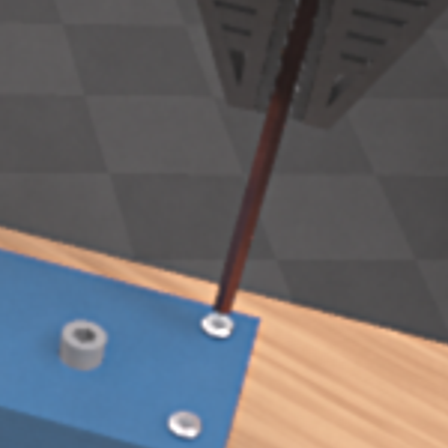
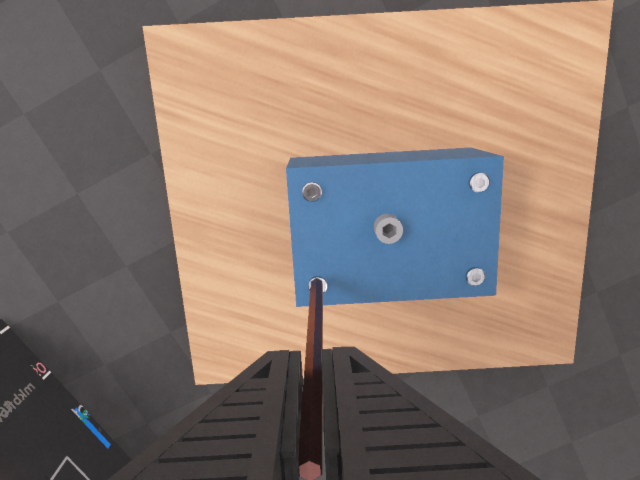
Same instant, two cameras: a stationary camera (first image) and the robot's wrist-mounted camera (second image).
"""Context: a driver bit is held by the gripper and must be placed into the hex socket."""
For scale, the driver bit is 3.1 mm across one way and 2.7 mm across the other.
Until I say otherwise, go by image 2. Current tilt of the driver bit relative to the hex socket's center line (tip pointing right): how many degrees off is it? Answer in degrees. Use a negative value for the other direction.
1
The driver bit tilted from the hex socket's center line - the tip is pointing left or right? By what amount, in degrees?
right, 1 degree
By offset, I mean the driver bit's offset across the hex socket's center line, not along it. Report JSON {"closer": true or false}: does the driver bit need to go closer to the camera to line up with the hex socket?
{"closer": true}
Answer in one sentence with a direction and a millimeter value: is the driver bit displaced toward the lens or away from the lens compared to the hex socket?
It is displaced 7.1 mm away from the lens.
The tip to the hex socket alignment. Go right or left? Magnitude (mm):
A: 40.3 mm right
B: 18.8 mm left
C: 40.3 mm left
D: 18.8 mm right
D
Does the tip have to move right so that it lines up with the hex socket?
yes
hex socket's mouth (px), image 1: [84, 335]
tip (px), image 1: [221, 310]
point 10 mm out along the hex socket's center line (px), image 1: [95, 279]
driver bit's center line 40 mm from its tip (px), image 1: [289, 71]
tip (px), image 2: [316, 283]
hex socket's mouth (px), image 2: [389, 230]
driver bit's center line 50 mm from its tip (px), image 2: [311, 434]
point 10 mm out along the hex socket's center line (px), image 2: [397, 243]
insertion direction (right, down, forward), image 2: [-0.02, -0.28, 0.96]
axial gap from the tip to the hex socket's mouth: 1.9 mm
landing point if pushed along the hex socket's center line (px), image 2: [316, 280]
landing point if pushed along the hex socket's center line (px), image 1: [219, 320]
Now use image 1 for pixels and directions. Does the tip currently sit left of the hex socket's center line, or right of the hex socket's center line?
right
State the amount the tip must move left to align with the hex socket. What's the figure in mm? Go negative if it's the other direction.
17.7
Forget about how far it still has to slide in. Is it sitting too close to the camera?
No
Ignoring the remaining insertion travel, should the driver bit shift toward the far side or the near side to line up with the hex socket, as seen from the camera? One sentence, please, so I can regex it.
It should shift toward the near side.
